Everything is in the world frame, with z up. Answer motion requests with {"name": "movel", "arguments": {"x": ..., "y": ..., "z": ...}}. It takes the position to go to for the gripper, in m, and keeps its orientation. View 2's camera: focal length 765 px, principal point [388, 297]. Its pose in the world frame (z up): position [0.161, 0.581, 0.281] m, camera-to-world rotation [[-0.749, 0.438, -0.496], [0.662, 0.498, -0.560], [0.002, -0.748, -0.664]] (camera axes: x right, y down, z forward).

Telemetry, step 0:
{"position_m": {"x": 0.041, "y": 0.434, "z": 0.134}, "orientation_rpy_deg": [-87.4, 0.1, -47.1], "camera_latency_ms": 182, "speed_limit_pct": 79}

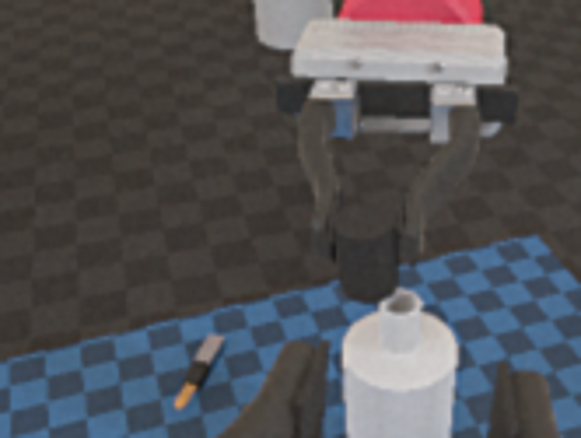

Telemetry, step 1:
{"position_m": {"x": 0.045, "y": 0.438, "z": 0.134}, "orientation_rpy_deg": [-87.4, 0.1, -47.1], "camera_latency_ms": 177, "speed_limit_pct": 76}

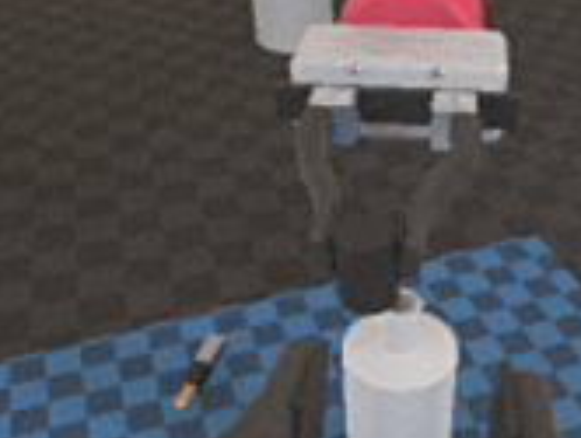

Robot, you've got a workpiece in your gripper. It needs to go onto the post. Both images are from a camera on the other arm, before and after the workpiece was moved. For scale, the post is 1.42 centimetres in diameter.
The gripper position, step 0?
{"x": 0.041, "y": 0.434, "z": 0.134}
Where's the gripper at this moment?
{"x": 0.045, "y": 0.438, "z": 0.134}
